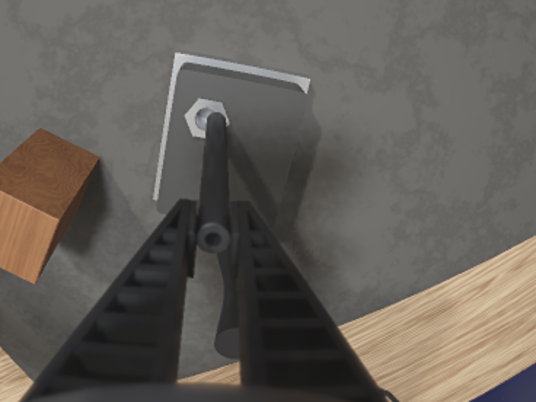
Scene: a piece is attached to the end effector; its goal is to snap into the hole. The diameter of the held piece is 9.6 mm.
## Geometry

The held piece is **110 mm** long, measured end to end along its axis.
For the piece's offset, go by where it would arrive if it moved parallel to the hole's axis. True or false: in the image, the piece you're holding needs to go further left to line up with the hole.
True
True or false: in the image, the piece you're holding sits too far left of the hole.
False
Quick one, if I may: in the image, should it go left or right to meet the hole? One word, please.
left
